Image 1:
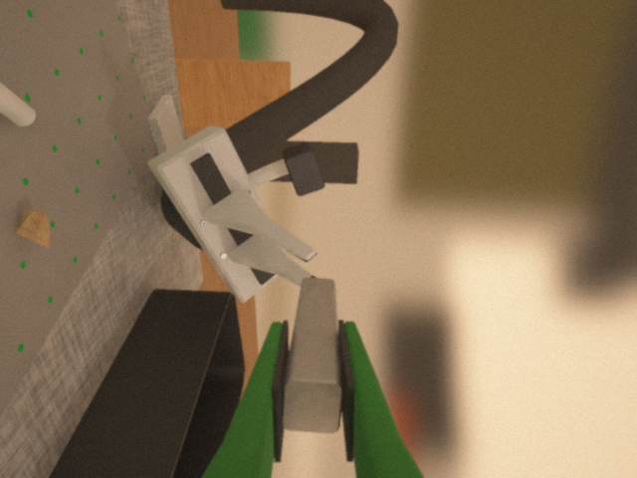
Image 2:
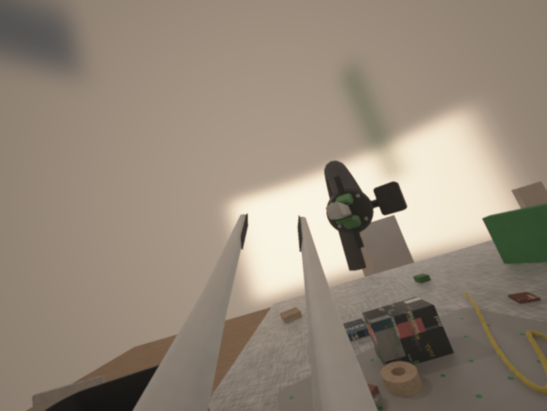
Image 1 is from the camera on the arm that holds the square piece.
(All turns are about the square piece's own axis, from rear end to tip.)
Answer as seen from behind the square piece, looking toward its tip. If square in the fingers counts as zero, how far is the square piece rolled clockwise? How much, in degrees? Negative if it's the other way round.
4
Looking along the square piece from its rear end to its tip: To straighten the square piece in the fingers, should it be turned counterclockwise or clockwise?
counterclockwise
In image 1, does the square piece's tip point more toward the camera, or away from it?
away
